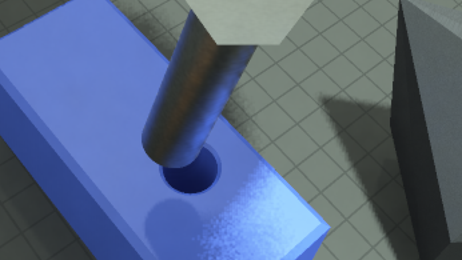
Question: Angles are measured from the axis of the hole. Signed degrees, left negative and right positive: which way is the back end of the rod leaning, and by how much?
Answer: +9.9°

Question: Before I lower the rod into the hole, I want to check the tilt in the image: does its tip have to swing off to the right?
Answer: Yes

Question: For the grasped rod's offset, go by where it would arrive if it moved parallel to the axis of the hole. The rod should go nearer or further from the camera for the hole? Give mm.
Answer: Further, 5.7 mm.

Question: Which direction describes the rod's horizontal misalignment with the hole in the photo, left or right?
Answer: Left
